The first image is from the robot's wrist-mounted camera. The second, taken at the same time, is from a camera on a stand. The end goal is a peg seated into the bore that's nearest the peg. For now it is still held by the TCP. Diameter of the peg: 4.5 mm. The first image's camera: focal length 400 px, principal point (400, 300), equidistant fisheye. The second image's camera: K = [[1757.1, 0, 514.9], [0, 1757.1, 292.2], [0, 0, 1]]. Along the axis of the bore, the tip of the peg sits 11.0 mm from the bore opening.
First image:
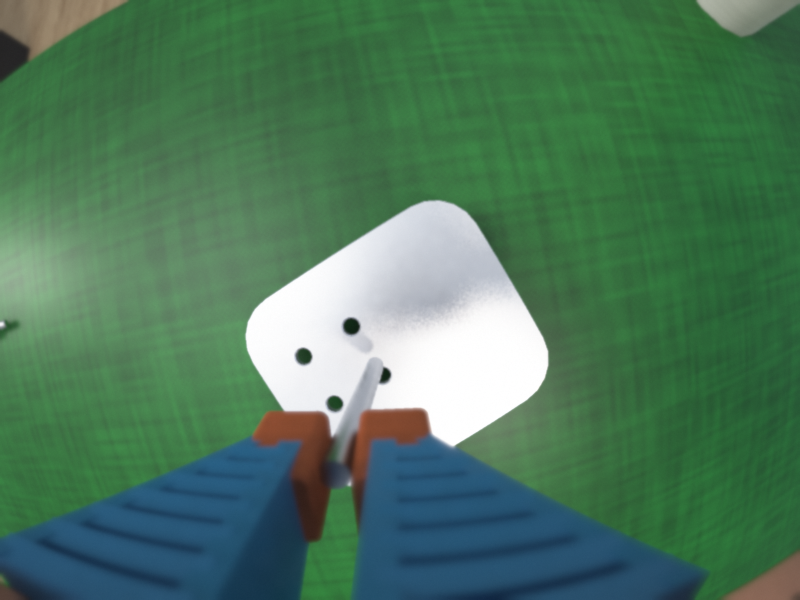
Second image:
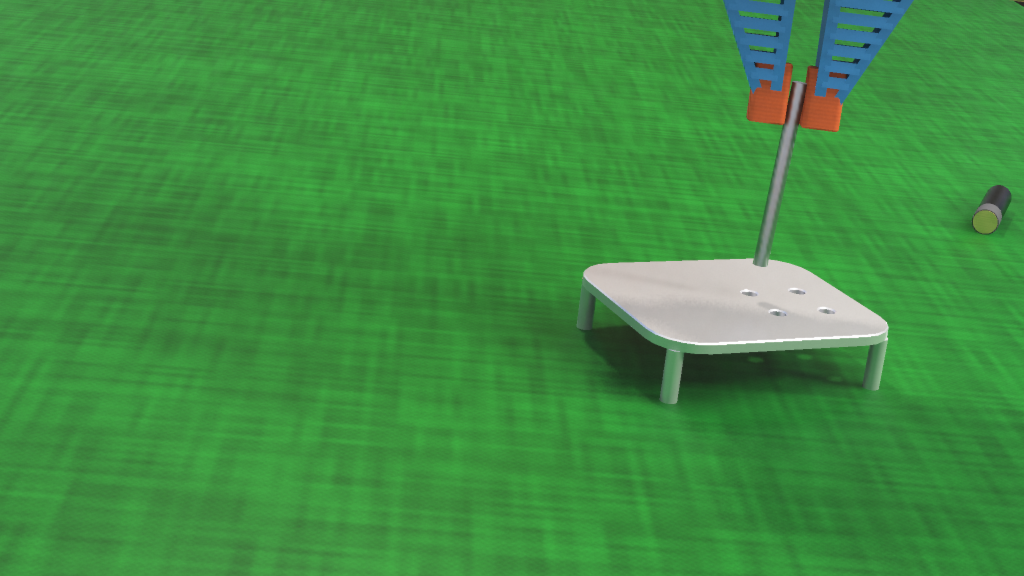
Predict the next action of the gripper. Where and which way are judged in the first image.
Swing the peg's back end 3° right and 4° up in the image, pivoting on its tip. Move the peg 1.6 mm right and 5.4 mm down in the image. Then push it straight in.
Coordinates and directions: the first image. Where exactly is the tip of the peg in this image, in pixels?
(375, 365)
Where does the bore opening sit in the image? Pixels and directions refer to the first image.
(382, 375)
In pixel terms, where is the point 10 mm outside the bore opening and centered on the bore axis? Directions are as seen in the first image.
(381, 384)
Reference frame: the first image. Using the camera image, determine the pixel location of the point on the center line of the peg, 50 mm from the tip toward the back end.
(341, 455)
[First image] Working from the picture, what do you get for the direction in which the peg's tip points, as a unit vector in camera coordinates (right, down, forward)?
[0.04, -0.11, 0.99]
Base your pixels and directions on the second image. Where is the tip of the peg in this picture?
(760, 264)
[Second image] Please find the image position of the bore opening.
(749, 293)
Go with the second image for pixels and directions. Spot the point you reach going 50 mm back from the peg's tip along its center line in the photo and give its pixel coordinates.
(795, 101)
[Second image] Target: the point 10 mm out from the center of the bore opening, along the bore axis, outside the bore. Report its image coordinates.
(754, 261)
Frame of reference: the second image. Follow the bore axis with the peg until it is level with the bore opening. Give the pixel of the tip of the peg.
(754, 299)
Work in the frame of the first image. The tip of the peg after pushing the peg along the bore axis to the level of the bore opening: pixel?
(376, 357)
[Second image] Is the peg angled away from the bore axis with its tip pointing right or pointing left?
left
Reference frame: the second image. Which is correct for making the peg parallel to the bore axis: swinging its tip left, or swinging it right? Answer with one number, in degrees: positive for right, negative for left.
3
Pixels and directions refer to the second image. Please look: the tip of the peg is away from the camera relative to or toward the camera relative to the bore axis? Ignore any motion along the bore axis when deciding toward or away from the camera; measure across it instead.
toward
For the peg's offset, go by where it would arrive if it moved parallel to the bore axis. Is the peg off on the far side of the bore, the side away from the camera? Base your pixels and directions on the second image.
No
